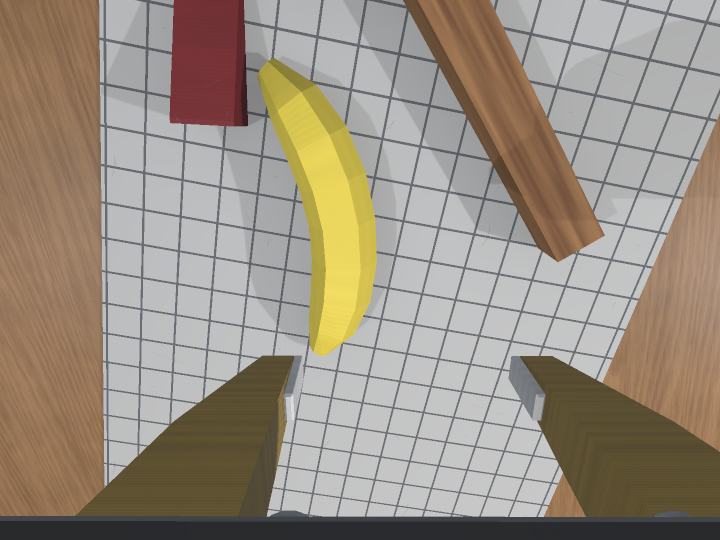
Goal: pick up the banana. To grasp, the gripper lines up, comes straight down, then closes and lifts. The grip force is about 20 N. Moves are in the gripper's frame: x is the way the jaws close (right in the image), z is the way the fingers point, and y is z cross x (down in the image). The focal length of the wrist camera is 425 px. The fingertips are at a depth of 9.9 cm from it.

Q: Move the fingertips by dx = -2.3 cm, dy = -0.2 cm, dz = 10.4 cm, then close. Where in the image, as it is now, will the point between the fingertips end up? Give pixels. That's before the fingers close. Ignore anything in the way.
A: [334, 240]

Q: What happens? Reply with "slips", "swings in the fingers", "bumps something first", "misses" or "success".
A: success
